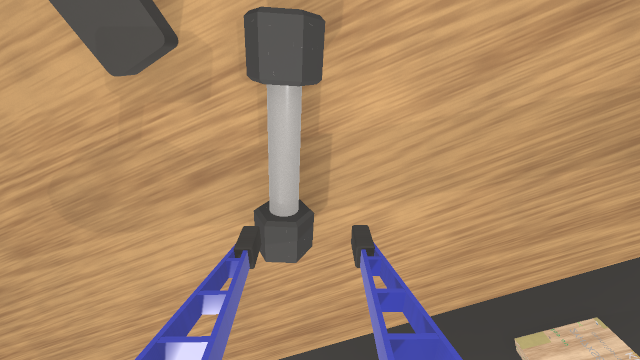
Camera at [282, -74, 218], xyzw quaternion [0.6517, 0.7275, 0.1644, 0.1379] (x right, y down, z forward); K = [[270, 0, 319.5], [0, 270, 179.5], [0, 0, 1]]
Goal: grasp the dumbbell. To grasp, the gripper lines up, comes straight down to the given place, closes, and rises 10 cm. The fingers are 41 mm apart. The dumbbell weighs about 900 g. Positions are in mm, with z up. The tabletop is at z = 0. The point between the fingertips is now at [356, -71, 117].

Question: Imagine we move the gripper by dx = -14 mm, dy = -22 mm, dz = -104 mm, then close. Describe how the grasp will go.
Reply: It's held firmly, and lifts cleanly.
